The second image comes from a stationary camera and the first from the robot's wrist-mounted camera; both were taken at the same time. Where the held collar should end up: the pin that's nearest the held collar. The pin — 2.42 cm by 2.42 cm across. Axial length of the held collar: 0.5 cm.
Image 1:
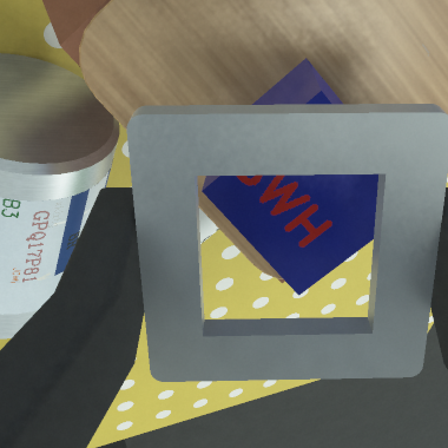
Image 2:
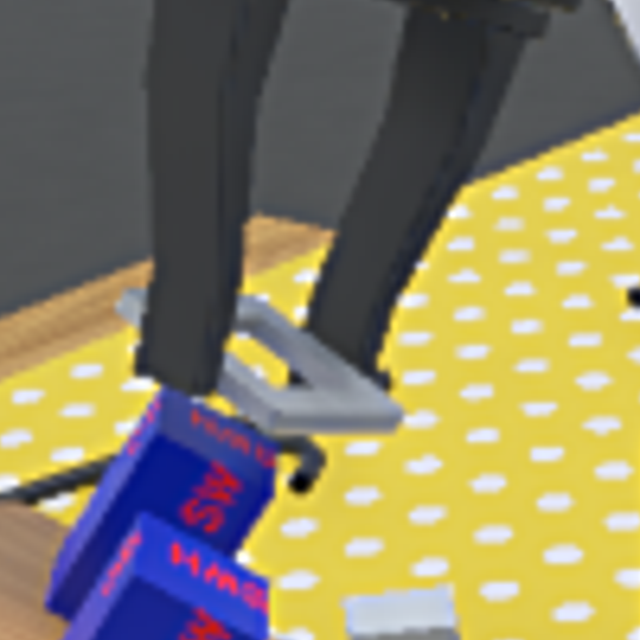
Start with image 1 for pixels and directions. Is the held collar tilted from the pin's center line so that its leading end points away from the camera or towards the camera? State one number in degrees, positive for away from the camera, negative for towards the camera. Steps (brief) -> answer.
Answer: Leading end at (287, 245)
10 mm back along its center line: (291, 279)
If it were straight, that would be at (289, 274)
The difference has a component of 5.4 px away from the camera
At about 6.99 px/mm, that's 5.4 / 6.99 = 0.8 mm
Its back end leans asin(0.8 / 10) = 5° that way, so its leading end points towards the camera
Answer: -5
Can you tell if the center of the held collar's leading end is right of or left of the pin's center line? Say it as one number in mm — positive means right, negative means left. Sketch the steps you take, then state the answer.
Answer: Leading end at (287, 245), pin at (309, 199)
Gap along the axis ≈ 12.6 mm
Pushed straight on, it lands at (285, 215)
Its miss has a component of 26.3 px left
Scale that way ≈ 6.27 px/mm
Offset = 26.3 / 6.27 = 4.2 mm
Answer: -4.2
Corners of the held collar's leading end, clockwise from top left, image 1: (130, 105), (445, 102), (415, 359), (154, 364)
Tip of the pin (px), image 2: (218, 437)
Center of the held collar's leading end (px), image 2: (257, 372)
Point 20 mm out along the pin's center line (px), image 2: (275, 346)
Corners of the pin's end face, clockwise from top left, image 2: (163, 380), (278, 443), (275, 495), (155, 430)
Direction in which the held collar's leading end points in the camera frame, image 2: [-0.45, 0.85, 0.27]
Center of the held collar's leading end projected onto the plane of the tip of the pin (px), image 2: (221, 428)
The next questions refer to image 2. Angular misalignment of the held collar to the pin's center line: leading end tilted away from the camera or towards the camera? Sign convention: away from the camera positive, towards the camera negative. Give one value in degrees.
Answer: -1
